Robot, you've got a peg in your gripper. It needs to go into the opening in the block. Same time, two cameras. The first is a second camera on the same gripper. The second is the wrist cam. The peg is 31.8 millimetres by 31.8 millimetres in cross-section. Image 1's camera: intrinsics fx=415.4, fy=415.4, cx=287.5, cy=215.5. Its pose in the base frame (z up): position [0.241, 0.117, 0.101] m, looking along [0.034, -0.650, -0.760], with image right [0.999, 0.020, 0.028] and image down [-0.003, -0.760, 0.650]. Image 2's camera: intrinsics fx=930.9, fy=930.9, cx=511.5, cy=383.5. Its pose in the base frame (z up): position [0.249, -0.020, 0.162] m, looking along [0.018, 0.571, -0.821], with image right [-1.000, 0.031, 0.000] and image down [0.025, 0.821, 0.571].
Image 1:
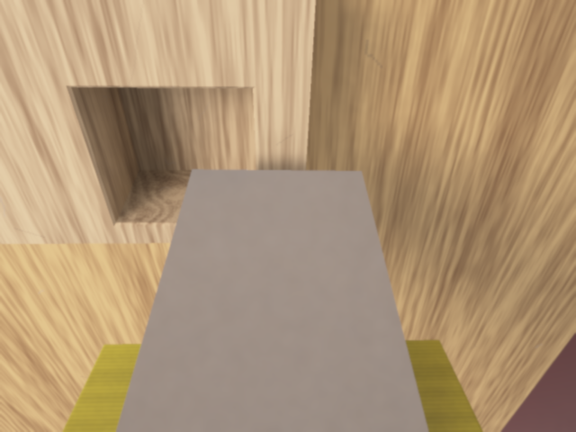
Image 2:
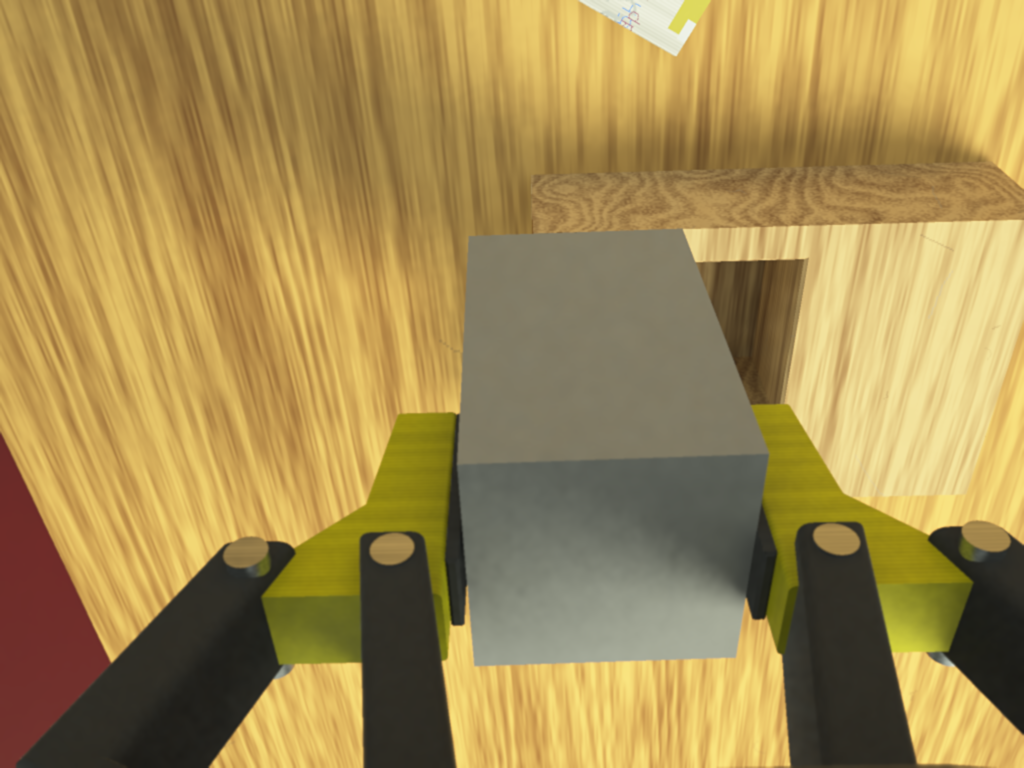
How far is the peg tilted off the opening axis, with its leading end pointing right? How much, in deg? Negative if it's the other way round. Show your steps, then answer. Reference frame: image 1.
Leading end at (277, 232)
30 mm back along its center line: (275, 361)
If it were straight, that would be at (278, 361)
The difference has a component of 3.1 px left
At about 6.27 px/mm, that's 3.1 / 6.27 = 0.5 mm
Its back end leans asin(0.5 / 30) = 1° that way, so its leading end points right
Answer: 1
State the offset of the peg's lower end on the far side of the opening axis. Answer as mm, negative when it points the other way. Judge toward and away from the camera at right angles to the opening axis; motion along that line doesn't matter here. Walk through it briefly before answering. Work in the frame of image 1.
Image 1: leading end at (277, 232), opening at (176, 165)
Image 2: leading end at (574, 324), opening at (693, 349)
Let g be the gap along the axis, d the offset away from image 1's camera, and s the offset to the right in image 1
s ≈ 22.7 mm
In image 1 it looks 6.9 mm out along the axis: 0.58 g + 0.79 d - 0.17 s = 6.9
In image 2 it looks -9.1 mm out along the axis: 0.56 g - 0.73 d - 0.39 s = -9.1
Solving: g = 8.8 mm, d = 7.1 mm
Answer: 7.1
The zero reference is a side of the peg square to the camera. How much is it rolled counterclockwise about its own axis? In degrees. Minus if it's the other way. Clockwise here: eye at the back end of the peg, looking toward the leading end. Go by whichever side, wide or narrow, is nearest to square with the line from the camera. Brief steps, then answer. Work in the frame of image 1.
Across its leading end, its midline runs from (201, 231) to (351, 232)
Square to the camera, that would run from (201, 231) to (351, 233)
So it's rolled about 0°
Answer: 0
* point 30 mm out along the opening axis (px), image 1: (141, 273)
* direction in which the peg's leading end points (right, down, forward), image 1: [-0.01, -0.65, 0.76]
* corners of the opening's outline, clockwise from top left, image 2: (599, 266), (805, 260), (777, 423), (595, 428)
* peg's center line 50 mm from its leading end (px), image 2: (606, 551)
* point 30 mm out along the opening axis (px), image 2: (726, 460)
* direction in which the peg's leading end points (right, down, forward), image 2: [-0.02, -0.57, 0.82]
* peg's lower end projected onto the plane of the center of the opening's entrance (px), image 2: (571, 296)
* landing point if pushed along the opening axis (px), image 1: (276, 206)
